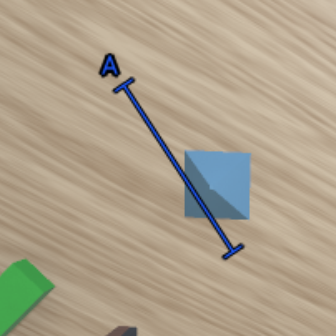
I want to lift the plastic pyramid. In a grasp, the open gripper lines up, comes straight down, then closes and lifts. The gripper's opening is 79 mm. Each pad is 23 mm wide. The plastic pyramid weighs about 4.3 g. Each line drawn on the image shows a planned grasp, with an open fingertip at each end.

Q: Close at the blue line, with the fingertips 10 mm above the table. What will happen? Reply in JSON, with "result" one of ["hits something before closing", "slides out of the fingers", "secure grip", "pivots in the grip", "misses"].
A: {"result": "slides out of the fingers"}
